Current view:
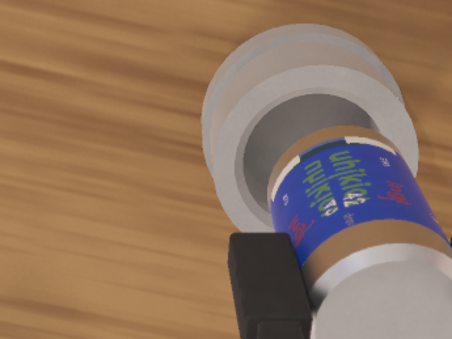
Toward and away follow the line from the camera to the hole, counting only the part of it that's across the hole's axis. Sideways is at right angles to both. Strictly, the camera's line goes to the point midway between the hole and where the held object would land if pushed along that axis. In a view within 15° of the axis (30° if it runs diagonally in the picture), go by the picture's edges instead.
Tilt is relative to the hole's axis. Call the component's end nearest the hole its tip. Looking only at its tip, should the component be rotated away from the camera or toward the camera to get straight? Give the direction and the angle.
Away from the camera, 8.9°

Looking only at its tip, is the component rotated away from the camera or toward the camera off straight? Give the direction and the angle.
Toward the camera, 8.9°

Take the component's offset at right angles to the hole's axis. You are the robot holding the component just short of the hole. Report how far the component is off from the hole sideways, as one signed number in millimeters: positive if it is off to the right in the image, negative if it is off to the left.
+2.7 mm

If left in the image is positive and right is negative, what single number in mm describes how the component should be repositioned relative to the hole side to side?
+2.7 mm

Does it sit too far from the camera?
No.

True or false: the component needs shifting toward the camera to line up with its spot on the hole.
False

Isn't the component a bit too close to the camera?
Yes
